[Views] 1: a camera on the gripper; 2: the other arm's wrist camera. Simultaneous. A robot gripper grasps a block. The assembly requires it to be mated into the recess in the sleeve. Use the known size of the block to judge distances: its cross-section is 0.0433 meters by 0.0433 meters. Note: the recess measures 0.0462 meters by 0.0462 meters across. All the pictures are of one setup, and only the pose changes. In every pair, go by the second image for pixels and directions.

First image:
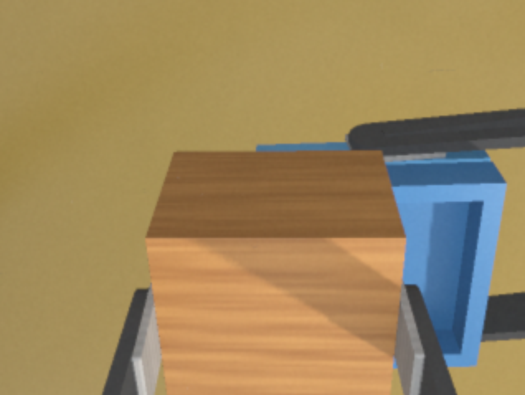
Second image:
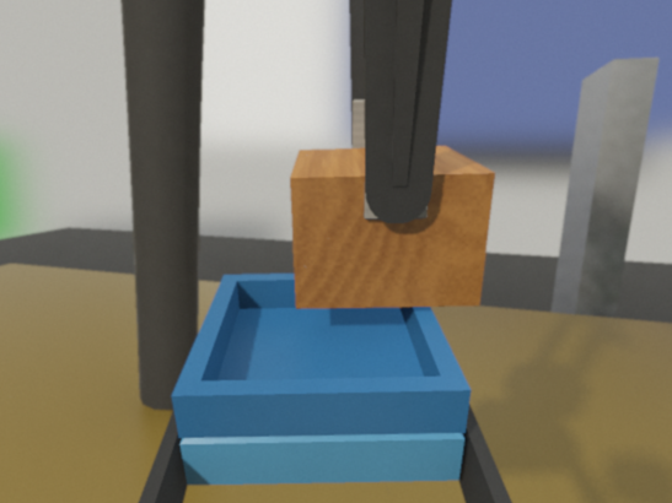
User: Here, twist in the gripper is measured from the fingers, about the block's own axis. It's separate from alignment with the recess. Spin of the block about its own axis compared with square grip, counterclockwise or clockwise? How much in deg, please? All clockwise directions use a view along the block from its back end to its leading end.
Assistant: 0°
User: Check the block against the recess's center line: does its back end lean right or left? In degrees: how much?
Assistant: 0°
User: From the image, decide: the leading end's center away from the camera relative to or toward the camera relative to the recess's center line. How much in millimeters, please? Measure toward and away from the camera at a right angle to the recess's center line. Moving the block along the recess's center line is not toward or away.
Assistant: Away, 23.8 mm
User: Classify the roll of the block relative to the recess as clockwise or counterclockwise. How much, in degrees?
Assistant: Clockwise, 1°
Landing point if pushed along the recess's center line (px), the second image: [377, 278]

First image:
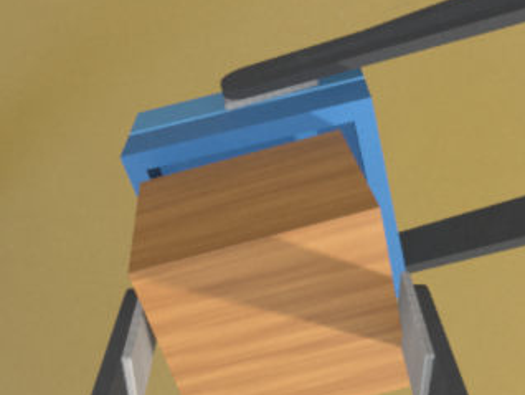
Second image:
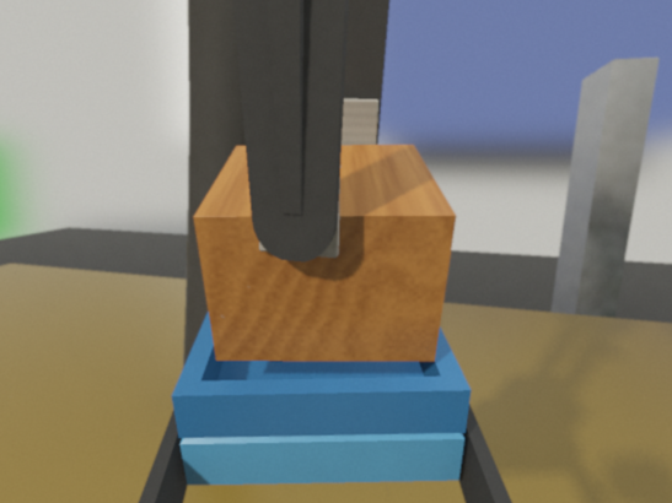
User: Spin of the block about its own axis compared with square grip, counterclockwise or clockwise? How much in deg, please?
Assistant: Counterclockwise, 12°
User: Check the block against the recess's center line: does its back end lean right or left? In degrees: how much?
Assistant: Right, 1°
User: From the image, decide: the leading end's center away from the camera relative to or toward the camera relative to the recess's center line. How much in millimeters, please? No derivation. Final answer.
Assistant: Away, 2.3 mm
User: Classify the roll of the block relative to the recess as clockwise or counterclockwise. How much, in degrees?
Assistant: Clockwise, 1°
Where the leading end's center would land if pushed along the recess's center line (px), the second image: [325, 314]

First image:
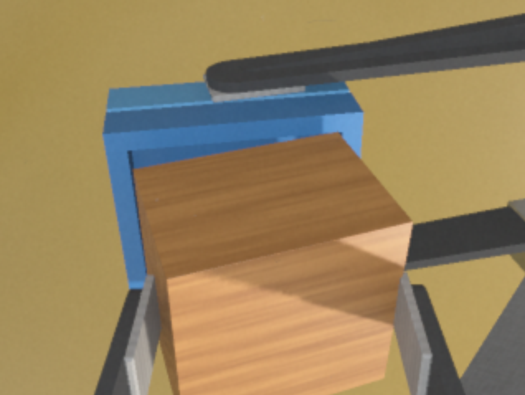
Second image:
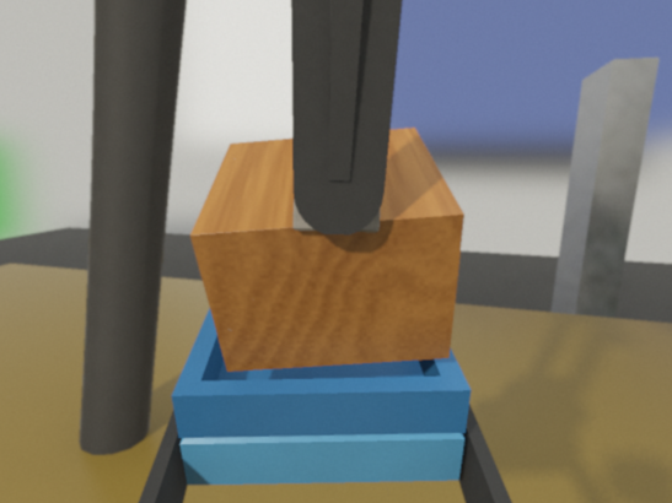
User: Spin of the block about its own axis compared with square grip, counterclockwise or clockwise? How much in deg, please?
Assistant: Clockwise, 2°
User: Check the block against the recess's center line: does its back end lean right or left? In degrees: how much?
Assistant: Left, 3°
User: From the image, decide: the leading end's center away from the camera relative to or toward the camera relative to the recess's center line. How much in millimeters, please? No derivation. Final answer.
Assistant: Away, 0.5 mm
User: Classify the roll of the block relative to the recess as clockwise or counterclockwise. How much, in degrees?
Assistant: Clockwise, 1°
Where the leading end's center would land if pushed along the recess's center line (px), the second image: [333, 318]

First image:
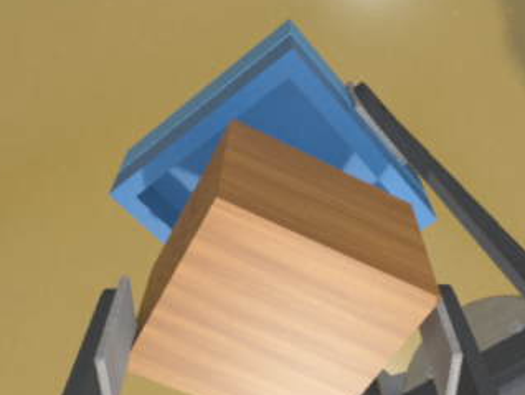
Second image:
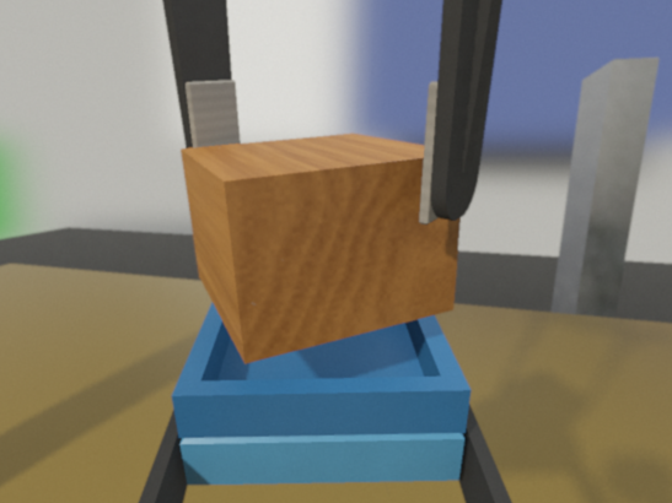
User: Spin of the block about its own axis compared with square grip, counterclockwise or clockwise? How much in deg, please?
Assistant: Clockwise, 28°
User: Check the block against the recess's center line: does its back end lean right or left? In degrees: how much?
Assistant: Left, 1°
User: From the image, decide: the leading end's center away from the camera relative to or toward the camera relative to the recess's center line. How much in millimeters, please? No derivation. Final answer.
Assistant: Toward, 2.3 mm
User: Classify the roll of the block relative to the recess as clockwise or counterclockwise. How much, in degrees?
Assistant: Counterclockwise, 23°
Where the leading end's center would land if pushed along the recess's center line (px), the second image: [313, 324]

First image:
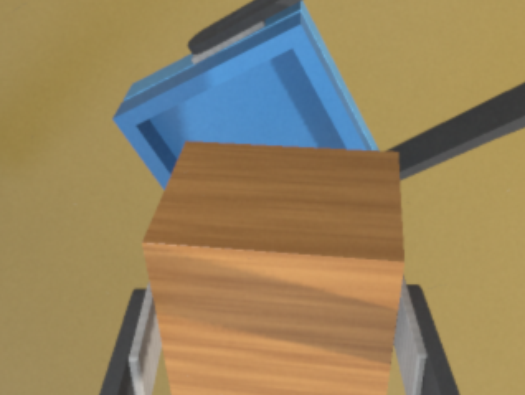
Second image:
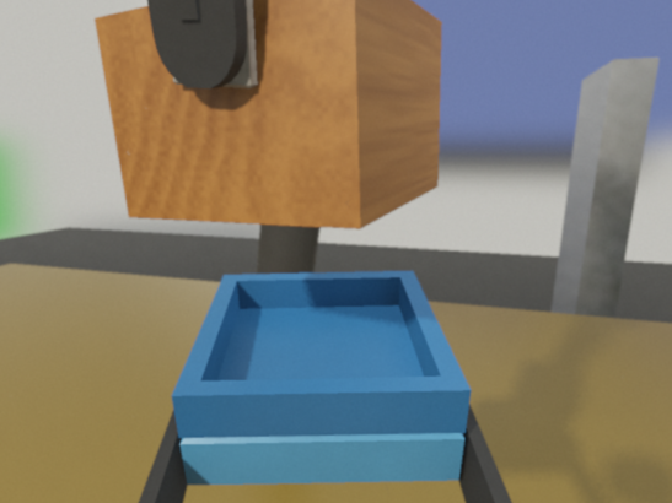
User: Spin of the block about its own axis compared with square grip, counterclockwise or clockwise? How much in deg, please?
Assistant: 0°
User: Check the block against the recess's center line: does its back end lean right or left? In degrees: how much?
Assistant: Left, 2°
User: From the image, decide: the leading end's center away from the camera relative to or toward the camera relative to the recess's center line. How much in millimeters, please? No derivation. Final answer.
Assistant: Toward, 9.3 mm
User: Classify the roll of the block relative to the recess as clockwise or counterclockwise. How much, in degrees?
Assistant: Clockwise, 27°
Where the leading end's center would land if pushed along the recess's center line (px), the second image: [303, 340]

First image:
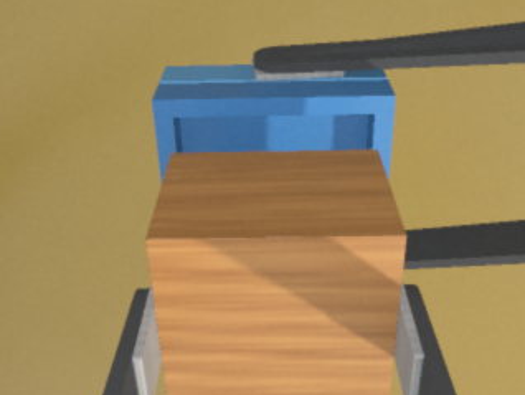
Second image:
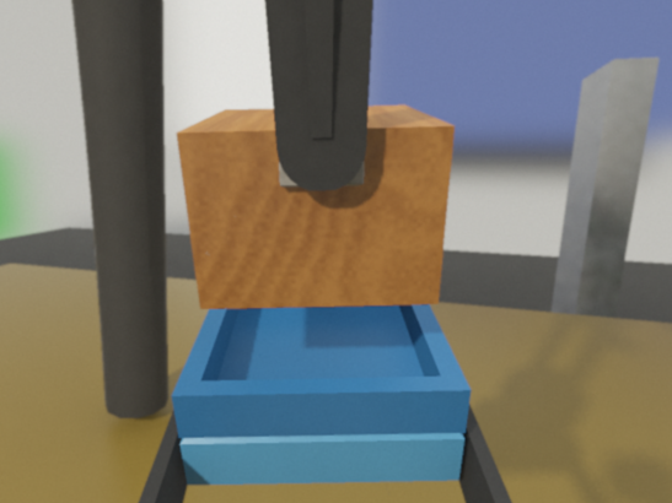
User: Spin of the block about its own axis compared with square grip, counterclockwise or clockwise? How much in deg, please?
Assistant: 0°
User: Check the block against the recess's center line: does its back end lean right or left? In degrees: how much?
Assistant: 0°
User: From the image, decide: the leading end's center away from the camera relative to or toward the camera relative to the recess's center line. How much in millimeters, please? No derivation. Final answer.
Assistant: 0.0 mm
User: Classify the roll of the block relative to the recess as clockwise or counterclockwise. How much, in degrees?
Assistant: 0°
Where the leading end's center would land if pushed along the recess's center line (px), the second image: [319, 319]
